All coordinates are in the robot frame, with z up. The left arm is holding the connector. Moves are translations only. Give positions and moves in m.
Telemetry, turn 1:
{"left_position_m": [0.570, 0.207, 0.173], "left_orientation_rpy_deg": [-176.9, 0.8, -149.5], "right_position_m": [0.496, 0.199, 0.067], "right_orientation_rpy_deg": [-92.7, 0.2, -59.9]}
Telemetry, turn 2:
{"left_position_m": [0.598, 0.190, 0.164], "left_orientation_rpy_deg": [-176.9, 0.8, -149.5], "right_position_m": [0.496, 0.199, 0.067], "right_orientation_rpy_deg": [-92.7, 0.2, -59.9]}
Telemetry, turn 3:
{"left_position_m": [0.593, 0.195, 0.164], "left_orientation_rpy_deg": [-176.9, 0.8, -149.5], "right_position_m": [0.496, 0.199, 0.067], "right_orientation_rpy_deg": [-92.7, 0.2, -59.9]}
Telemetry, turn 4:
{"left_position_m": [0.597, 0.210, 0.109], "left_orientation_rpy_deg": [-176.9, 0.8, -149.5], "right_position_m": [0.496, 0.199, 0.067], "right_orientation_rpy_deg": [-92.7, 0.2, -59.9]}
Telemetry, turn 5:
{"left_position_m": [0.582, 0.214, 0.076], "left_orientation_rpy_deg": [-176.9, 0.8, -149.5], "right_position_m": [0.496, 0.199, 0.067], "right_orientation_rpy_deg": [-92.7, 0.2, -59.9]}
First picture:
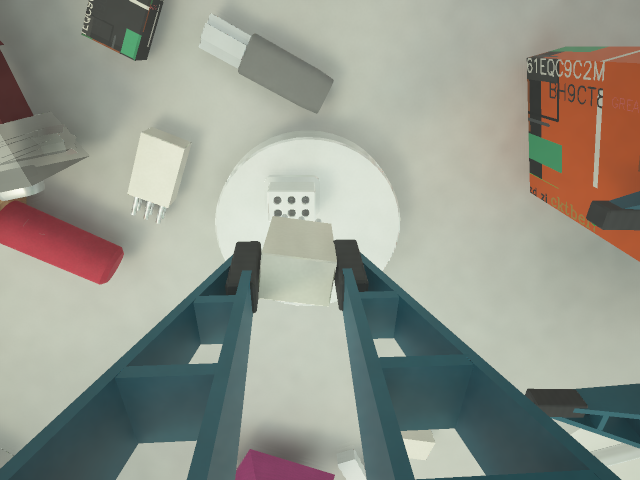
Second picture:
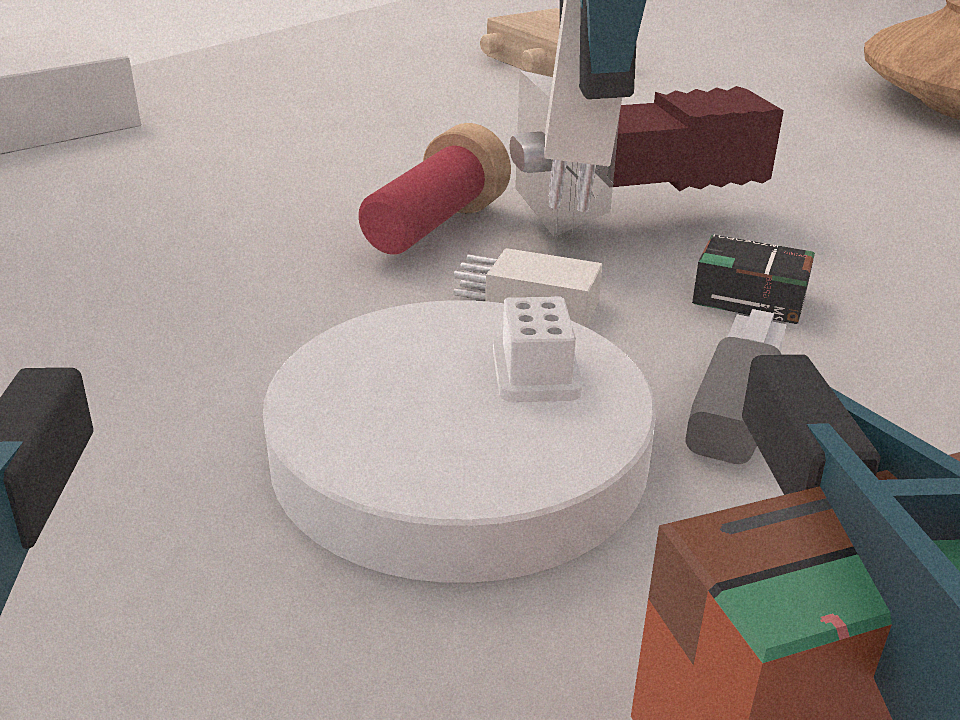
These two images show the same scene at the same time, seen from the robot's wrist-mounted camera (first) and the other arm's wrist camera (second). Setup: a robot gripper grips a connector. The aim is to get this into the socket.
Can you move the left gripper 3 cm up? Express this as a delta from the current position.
[0.000, 0.000, 0.030]
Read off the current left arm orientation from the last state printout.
[-176.9, 0.8, -149.5]
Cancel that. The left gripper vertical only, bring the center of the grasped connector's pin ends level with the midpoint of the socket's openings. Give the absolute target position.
[0.582, 0.214, 0.050]
